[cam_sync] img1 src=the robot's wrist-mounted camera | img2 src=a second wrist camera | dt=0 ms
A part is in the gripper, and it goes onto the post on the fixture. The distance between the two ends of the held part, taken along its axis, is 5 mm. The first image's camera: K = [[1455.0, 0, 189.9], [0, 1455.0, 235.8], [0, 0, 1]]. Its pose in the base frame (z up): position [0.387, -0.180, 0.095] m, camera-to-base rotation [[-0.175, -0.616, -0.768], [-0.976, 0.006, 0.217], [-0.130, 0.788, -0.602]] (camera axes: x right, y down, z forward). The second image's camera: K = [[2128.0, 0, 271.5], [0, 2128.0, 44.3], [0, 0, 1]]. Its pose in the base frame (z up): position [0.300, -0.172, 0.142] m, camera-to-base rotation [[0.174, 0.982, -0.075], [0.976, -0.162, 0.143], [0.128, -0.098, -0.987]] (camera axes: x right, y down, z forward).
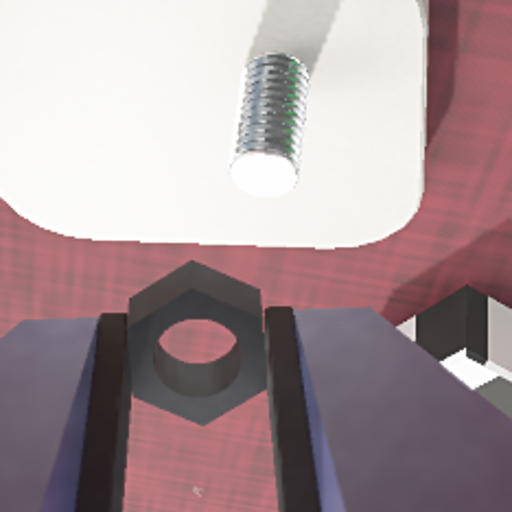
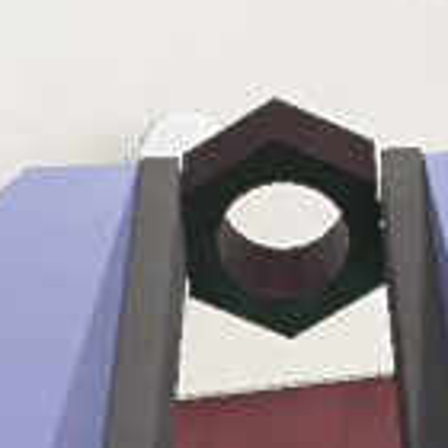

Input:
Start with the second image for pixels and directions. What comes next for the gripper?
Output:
Tilt the part's rear end 6° right and 29° toward the top of the picture, pivoting on its leading end. Move the part 3 mm left and 3 mm toward the top of the picture. Then push it straight on.
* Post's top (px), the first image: (263, 176)
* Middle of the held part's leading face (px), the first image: (197, 326)
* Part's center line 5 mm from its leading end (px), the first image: (197, 358)
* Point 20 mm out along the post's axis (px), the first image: (236, 382)
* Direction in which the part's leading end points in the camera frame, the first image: [0.00, -0.40, 0.92]
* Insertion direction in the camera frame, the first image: [0.13, -0.79, 0.60]
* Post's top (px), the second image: (188, 156)
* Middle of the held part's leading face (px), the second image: (282, 193)
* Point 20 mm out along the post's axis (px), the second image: (224, 138)
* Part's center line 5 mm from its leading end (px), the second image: (283, 240)
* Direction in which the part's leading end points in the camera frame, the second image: [0.00, -0.40, 0.92]
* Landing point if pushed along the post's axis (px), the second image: (243, 201)
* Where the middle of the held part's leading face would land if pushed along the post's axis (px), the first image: (224, 151)
